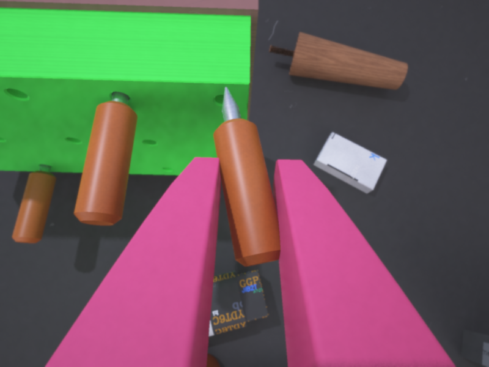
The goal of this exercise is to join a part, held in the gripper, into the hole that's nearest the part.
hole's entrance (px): (223, 100)
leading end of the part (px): (226, 87)
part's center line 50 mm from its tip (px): (260, 254)
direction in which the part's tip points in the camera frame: [-0.19, -0.93, 0.31]
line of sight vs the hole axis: 56 degrees
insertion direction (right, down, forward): [0.02, -0.95, 0.32]
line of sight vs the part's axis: 53 degrees
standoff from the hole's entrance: 2.2 mm
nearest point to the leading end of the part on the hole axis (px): (222, 106)
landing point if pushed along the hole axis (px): (226, 81)
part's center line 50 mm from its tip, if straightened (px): (218, 258)
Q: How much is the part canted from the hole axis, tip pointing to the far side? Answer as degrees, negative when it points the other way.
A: 1
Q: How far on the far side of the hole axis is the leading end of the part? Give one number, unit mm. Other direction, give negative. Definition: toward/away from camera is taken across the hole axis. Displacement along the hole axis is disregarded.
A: -10.3
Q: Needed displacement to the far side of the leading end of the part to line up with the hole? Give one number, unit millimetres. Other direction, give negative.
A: 10.3
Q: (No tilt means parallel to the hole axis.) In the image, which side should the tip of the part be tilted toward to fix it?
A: Right
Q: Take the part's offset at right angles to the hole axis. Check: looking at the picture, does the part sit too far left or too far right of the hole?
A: Too far right
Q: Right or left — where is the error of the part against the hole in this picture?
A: Right
